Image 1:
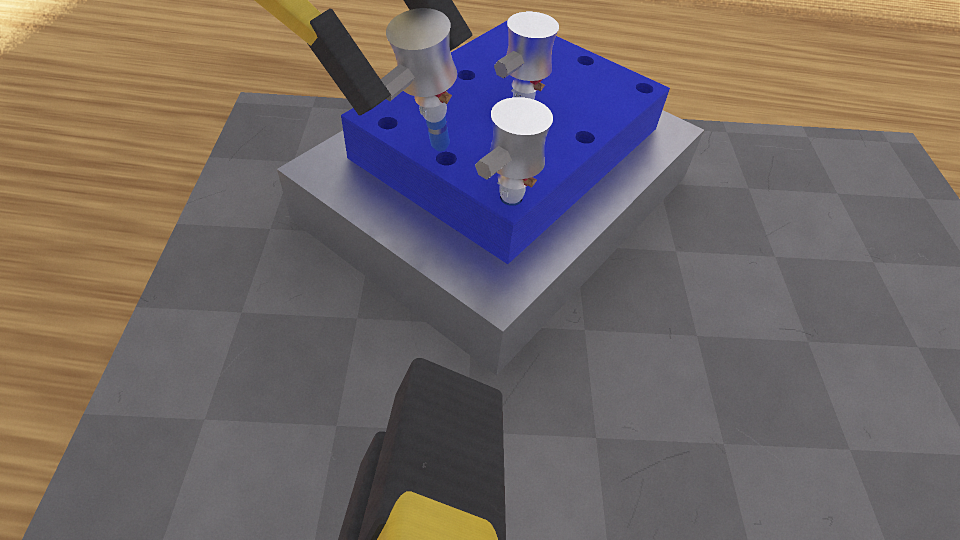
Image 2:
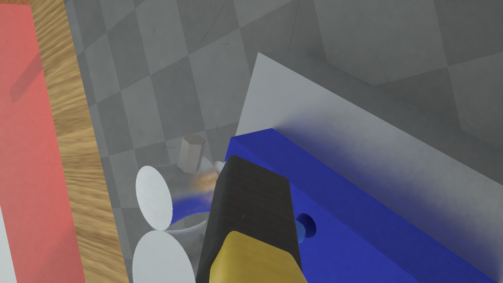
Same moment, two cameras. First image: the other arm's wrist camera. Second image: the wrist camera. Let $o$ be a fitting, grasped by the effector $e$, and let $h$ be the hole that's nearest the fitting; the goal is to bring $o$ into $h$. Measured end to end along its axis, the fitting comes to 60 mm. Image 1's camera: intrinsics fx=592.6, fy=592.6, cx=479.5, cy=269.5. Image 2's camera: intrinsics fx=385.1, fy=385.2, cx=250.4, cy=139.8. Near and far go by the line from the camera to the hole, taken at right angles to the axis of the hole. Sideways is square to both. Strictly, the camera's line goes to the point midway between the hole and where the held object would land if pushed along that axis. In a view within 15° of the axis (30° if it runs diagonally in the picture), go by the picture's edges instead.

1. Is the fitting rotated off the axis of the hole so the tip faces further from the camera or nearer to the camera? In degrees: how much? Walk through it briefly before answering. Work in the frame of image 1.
If it were straight, the fitting would be seen about 51° from end-on
It's seen about 44° from end-on
Its rear end leans 51 - 44 = 7° nearer to the camera, so its tip points further from the camera
Final answer: further, 7°
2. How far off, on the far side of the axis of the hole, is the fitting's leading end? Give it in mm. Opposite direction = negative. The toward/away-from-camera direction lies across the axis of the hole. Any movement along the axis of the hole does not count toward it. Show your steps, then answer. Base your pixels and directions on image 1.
Image 1: tip at [441, 146], hole at [446, 158]
Image 2: tip at [298, 230], hole at [305, 225]
Let g be the gap along the axis, d the offset away from image 1's camera, and s the offset to the right in image 1
s ≈ -2.4 mm
In image 1 it looks 5.1 mm out along the axis: 0.77 g + 0.64 d = 5.1
In image 2 it looks 0.3 mm across the axis (down is positive): 0.95 d - 0.33 s = 0.3
Solving: g = 7.1 mm, d = -0.5 mm
Final answer: -0.5
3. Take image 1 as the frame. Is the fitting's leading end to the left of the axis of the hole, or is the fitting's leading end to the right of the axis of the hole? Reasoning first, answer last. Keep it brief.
Tip at [441, 146], hole at [446, 158]
Gap along the axis ≈ 7.1 mm
Pushed straight in, it lands at [441, 159]
Its miss has a component of 5.3 px to the left
Scale that way ≈ 2.23 px/mm
Offset = 5.3 / 2.23 = 2.4 mm
Final answer: left
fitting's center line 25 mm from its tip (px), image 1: [432, 103]
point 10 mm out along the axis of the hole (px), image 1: [446, 140]
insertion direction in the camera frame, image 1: [-0.05, 0.64, 0.77]
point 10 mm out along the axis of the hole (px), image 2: [288, 234]
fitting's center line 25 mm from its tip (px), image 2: [254, 246]
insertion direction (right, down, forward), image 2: [0.70, -0.17, 0.70]
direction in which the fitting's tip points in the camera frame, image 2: [0.63, -0.01, 0.78]
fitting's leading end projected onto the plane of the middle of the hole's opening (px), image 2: [310, 224]
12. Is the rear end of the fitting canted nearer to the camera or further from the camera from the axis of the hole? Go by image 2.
nearer
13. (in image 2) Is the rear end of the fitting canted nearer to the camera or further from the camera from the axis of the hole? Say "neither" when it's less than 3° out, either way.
nearer
